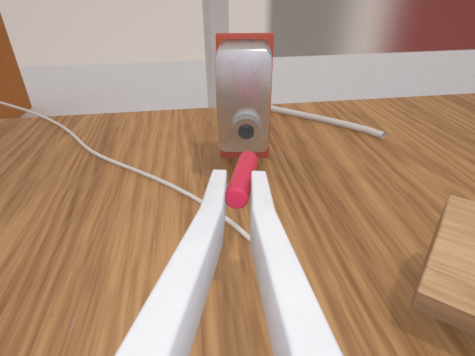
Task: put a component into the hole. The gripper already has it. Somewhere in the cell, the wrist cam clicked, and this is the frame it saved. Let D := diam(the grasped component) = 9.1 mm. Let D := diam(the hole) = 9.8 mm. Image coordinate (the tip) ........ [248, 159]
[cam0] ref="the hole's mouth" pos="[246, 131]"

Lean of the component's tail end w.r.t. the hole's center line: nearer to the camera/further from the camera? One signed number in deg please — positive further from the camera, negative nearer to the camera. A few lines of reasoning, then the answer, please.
If it were straight, the component would be seen about 28° from end-on
It's seen about 24° from end-on
Its tail end leans 28 - 24 = 4° nearer to the camera, so its tip points further from the camera
So: -4
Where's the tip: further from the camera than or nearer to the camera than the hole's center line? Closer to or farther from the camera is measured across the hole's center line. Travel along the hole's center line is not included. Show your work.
Tip at [248, 159], hole at [246, 131]
Gap along the axis ≈ 42.5 mm
Pushed straight in, it lands at [249, 125]
Its miss has a component of 6.8 px nearer to the camera
Scale that way ≈ 1.6 px/mm
Offset = 6.8 / 1.6 = 4.2 mm
So: Nearer
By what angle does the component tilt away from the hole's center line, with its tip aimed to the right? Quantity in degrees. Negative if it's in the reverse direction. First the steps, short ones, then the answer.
Tip at [248, 159]
30 mm back along its center line: [239, 189]
If it were straight, that would be at [247, 195]
The difference has a component of 9.0 px to the left
At about 2.54 px/mm, that's 9.0 / 2.54 = 3.5 mm
Its tail end leans asin(3.5 / 30) = 7° that way, so its tip points to the right
So: 7
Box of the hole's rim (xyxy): [237, 124, 254, 139]
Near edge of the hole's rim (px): [246, 124]
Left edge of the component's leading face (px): [241, 158]
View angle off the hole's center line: 23°
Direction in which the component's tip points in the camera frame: [0.15, -0.44, 0.89]
